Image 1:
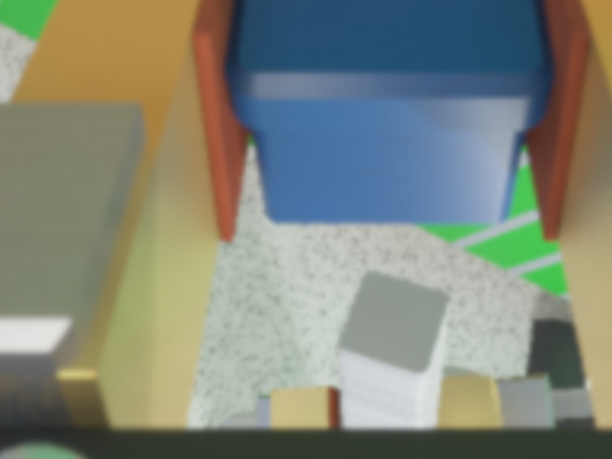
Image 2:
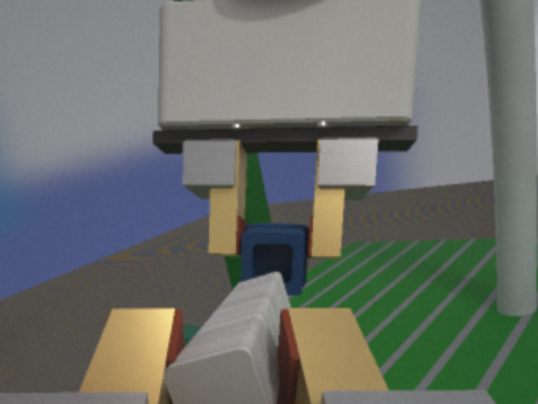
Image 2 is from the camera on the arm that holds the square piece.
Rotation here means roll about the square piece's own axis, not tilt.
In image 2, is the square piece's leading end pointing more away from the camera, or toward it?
Away
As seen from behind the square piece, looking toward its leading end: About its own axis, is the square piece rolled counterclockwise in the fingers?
Yes
